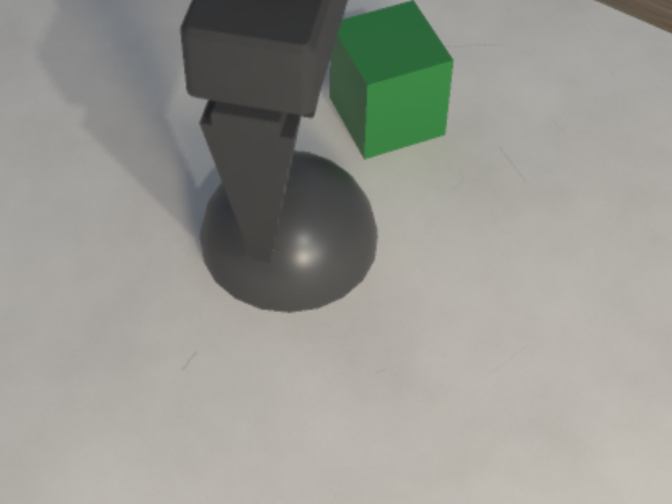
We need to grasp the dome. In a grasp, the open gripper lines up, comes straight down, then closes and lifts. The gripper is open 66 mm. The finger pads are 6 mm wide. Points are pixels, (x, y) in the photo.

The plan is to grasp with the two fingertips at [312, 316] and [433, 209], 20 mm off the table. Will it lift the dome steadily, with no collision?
No
